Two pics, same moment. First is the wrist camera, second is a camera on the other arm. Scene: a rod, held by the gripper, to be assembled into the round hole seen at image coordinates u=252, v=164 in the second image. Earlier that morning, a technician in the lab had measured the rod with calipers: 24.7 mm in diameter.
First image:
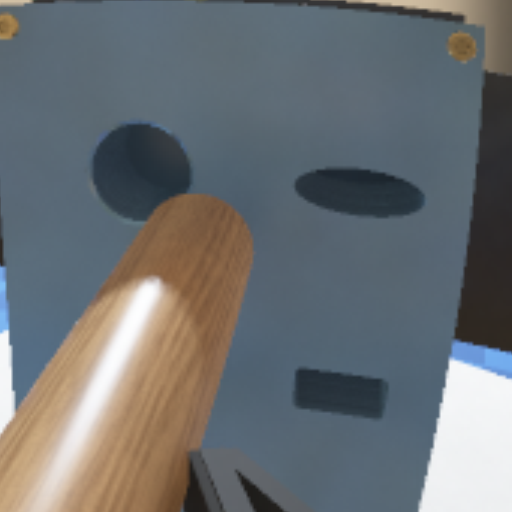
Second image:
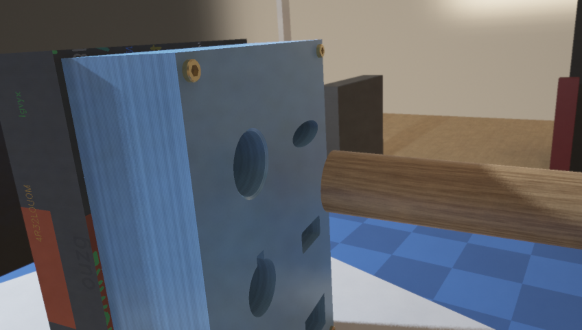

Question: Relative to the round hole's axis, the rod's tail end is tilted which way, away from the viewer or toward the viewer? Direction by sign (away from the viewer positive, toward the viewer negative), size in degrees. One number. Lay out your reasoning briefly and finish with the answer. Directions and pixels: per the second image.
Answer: If it were straight, the rod would be seen about 71° from end-on
It's seen about 72° from end-on
Its tail end leans 72 - 71 = 1° away from the viewer, so its tip points toward the viewer
=> 1

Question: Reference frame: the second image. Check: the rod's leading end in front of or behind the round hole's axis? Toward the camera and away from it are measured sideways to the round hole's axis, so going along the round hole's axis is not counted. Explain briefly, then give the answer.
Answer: The second image: tip at (331, 181), round hole at (252, 164)
The first image: tip at (197, 247), round hole at (139, 173)
Let g be the gap along the axis, d the offset away from the second image's camera, and s the offset downward in the second image
s ≈ 4.4 mm
In the second image it looks 31.6 mm out along the axis: 0.87 g + 0.48 d - 0.01 s = 31.6
In the first image it looks 20.2 mm across the axis (right is positive): 0.89 d + 0.46 s = 20.2
Solving: g = 25.1 mm, d = 20.4 mm
=> Behind
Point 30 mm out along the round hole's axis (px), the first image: (111, 200)
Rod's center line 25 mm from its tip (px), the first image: (179, 287)
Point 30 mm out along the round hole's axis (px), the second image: (327, 169)
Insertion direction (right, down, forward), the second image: [-0.91, -0.06, 0.40]
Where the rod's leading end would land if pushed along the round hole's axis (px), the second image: (275, 176)
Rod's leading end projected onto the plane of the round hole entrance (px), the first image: (212, 220)

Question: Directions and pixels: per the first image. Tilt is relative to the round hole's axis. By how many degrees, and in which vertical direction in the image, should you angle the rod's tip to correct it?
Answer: 2° down
